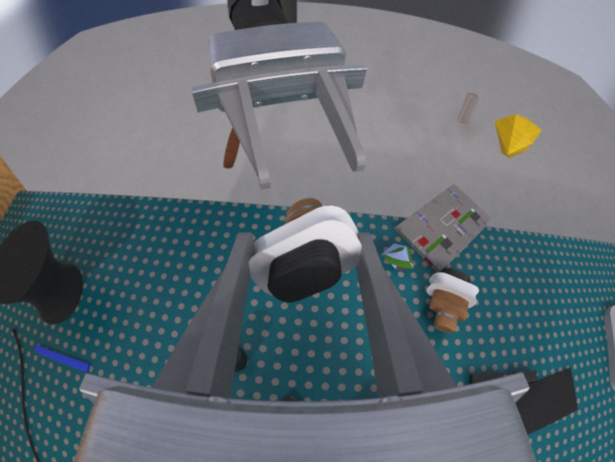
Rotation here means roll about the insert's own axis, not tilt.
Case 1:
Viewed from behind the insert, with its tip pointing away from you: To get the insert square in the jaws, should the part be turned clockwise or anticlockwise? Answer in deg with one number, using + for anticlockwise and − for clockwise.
-31
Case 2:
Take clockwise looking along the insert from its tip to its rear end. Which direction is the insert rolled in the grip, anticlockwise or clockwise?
clockwise
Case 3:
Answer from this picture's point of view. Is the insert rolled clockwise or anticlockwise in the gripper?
anticlockwise
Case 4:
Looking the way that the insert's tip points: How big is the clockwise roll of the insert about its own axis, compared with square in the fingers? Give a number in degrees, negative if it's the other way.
-31
